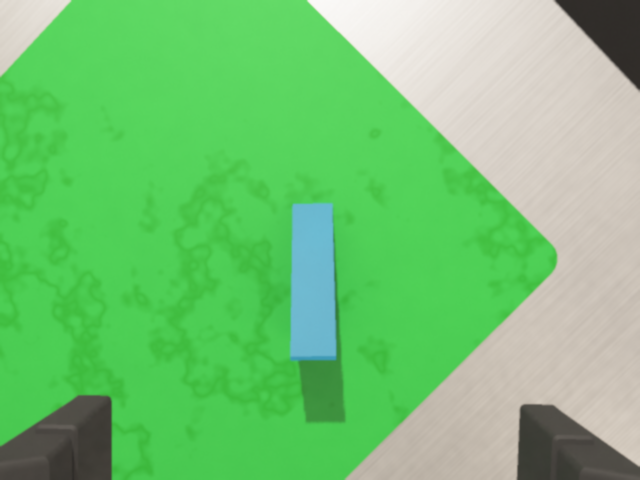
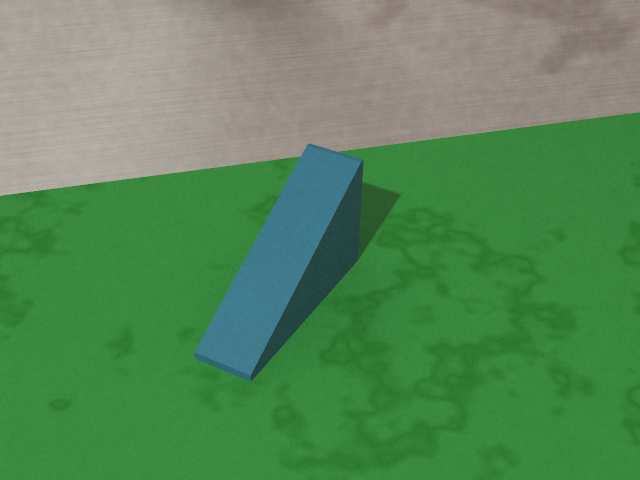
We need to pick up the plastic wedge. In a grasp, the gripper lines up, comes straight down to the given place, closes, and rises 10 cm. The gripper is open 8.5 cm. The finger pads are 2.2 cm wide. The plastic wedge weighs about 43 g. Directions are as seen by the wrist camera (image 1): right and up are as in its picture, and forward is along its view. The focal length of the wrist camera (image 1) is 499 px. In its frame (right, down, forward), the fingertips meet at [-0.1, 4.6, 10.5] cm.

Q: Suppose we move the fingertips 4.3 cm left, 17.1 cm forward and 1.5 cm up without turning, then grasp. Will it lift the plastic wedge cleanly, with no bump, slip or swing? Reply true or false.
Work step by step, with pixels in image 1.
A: Open fingertips: [163, 294] and [316, 297]
Their height above the table: 2.4 cm
Way in: a finger hits the plastic wedge at [328, 325].
Answer: false
